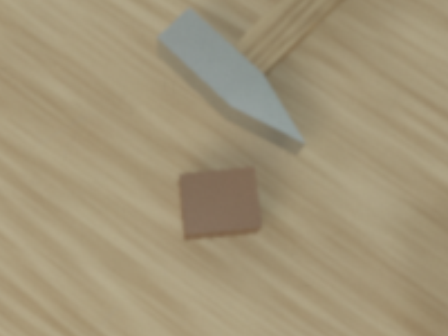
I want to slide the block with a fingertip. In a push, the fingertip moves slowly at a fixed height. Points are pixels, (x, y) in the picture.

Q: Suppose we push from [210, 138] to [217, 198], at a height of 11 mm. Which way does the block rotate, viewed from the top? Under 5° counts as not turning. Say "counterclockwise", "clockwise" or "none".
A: none

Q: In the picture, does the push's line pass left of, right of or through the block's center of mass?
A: Through it

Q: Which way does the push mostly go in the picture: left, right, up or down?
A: down
